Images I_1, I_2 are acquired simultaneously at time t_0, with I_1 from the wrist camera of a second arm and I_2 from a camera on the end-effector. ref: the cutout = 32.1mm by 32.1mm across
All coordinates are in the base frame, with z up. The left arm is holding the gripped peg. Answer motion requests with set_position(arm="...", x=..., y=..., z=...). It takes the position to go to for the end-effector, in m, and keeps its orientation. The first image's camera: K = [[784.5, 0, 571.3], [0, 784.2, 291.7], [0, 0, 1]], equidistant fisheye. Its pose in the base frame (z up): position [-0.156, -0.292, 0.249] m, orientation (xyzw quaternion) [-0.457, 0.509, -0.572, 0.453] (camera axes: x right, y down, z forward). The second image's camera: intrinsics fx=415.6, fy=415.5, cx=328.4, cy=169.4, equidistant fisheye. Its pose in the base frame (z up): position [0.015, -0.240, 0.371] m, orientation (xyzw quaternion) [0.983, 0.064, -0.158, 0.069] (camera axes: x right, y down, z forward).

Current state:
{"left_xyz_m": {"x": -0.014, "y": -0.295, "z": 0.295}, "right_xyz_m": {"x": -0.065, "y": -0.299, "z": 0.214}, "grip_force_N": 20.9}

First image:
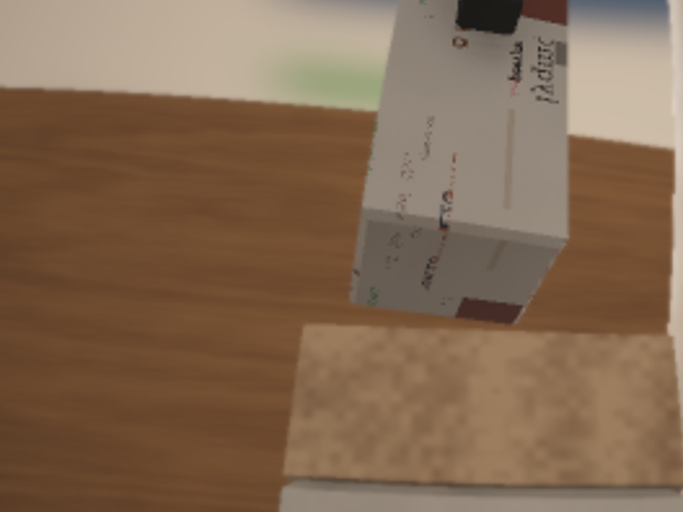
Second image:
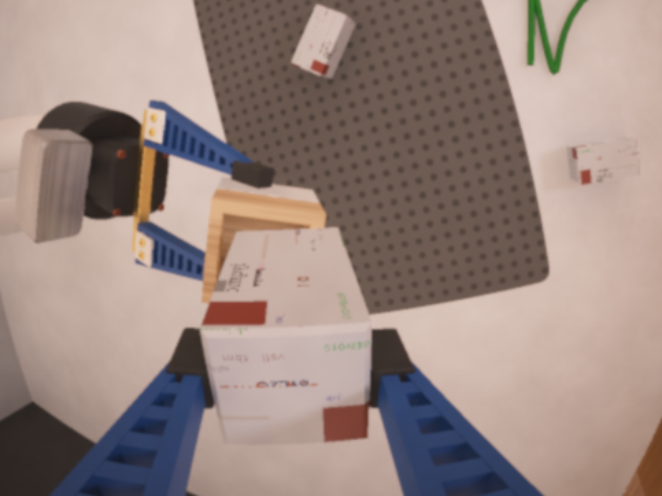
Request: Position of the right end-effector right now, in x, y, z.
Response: {"x": -0.065, "y": -0.299, "z": 0.214}

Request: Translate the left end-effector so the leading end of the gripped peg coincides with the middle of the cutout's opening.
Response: set_position(arm="left", x=-0.033, y=-0.301, z=0.277)
